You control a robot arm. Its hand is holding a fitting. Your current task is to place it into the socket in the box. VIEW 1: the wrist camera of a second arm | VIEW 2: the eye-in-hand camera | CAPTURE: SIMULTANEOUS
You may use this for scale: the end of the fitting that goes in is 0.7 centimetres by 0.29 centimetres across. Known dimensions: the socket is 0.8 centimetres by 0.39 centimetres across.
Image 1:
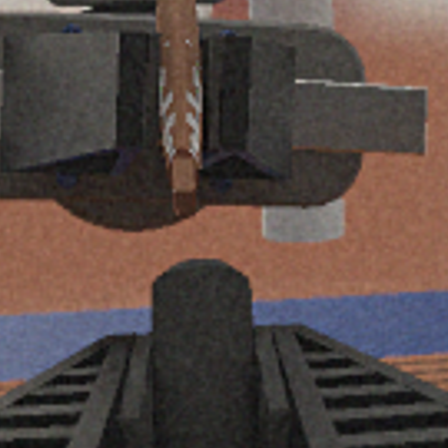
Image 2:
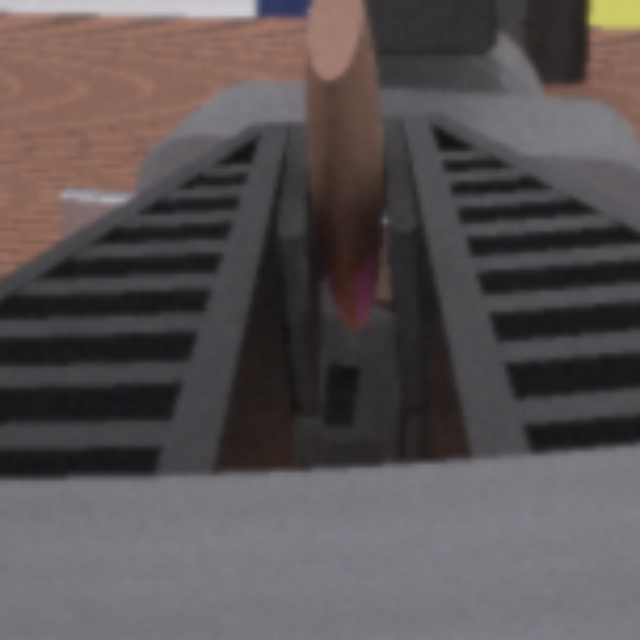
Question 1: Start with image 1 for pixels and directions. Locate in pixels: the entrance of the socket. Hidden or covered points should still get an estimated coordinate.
(206, 302)

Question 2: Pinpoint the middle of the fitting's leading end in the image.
(185, 204)

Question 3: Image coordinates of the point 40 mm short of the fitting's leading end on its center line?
(176, 2)

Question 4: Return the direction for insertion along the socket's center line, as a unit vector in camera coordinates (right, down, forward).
[0.05, 0.89, -0.46]

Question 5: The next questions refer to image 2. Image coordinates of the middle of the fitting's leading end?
(359, 302)

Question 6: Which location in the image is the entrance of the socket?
(339, 395)

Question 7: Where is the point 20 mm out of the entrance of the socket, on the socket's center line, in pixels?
(328, 305)

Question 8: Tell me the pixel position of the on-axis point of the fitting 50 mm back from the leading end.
(335, 30)

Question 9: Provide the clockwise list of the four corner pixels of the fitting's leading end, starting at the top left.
(351, 278), (371, 279), (367, 325), (346, 324)

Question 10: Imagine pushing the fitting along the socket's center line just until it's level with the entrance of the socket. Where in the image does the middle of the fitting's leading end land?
(363, 353)

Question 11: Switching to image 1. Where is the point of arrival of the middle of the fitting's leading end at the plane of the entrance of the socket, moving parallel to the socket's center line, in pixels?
(187, 282)

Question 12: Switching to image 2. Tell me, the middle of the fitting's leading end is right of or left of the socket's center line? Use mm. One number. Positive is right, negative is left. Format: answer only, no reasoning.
3.3

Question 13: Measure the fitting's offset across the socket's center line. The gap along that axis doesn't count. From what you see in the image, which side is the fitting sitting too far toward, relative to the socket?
The right

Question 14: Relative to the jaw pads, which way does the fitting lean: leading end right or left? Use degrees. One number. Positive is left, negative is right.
0

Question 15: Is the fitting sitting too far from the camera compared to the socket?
Yes

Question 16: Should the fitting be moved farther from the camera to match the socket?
No

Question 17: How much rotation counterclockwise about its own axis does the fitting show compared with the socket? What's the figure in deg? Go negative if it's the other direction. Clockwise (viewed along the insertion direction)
2

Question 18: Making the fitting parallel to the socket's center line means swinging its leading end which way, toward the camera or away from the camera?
toward

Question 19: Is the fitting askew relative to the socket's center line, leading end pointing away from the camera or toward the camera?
away

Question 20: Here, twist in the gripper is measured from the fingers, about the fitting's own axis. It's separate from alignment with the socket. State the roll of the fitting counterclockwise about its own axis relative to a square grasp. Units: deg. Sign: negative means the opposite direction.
-7

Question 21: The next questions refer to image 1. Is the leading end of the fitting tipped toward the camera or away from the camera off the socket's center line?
toward

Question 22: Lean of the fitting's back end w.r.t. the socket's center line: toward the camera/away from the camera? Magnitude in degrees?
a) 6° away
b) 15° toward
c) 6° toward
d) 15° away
a
